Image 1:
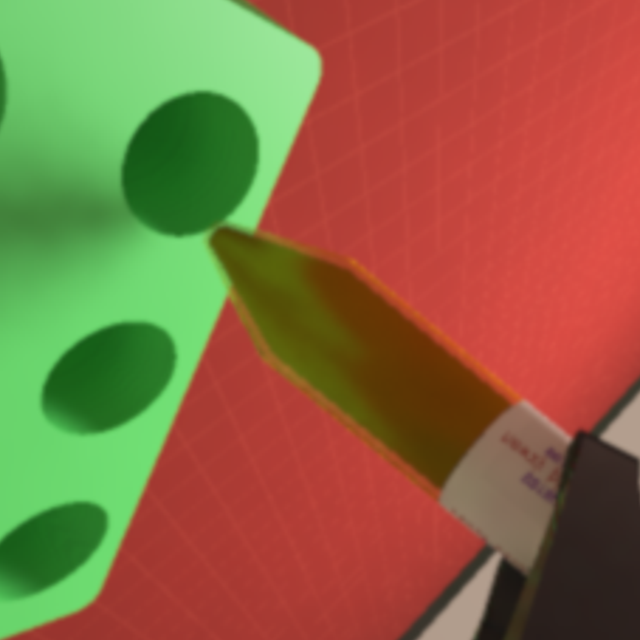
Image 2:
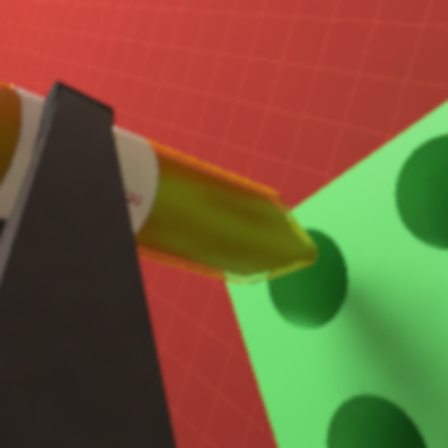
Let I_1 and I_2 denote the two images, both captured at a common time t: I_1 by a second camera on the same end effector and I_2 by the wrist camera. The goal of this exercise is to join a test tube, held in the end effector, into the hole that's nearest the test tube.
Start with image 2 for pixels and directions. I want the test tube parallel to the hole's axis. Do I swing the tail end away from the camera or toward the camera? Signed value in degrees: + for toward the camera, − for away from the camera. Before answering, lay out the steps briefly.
If it were straight, the test tube would be seen about 39° from end-on
It's seen about 39° from end-on
Its tail end leans 39 - 39 = 0°
Final answer: 0

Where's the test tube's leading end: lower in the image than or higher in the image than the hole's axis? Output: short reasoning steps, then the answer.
Leading end at (307, 254), hole at (305, 277)
Gap along the axis ≈ 7.6 mm
Pushed straight in, it lands at (325, 257)
Its miss has a component of 23.5 px up in the image
Scale that way ≈ 3.54 px/mm
Offset = 23.5 / 3.54 = 6.6 mm
Final answer: higher

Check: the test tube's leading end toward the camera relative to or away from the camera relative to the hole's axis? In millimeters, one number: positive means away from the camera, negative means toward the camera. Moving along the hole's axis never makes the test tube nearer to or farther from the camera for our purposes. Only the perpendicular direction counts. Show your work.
Image 2: leading end at (307, 254), hole at (305, 277)
Image 1: leading end at (217, 234), hole at (196, 168)
Let g be the gap along the axis, d the offset away from image 2's camera, and s the offset downward in image 2
s ≈ -6.6 mm
In image 2 it looks -0.2 mm out along the axis: 0.63 g + 0.77 d + 0.02 s = -0.2
In image 1 it looks 7.8 mm across the axis (down is positive): -0.97 d - 0.25 s = 7.8
Solving: g = 7.6 mm, d = -6.3 mm
Final answer: -6.3

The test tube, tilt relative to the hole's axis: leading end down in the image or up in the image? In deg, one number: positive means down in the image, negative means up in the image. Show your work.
Leading end at (307, 254)
50 mm back along its center line: (173, 209)
If it were straight, that would be at (168, 232)
The difference has a component of 23.7 px up in the image
At about 4.23 px/mm, that's 23.7 / 4.23 = 5.6 mm
Its tail end leans asin(5.6 / 50) = 6° that way, so its leading end points down in the image
Final answer: 6

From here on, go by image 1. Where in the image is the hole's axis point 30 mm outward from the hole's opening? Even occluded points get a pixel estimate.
(316, 259)

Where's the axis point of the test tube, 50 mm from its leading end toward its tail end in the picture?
(417, 398)

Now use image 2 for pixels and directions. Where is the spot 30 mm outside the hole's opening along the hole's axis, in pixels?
(230, 268)

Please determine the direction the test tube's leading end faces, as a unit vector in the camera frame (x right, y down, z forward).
[0.80, 0.30, 0.51]

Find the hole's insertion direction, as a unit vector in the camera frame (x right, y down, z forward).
[0.83, 0.20, 0.52]

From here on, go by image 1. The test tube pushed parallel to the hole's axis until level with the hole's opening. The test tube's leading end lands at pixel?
(188, 212)

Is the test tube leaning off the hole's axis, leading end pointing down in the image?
no

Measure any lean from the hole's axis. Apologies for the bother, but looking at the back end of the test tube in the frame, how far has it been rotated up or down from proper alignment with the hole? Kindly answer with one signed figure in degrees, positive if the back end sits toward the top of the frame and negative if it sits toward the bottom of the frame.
-2°
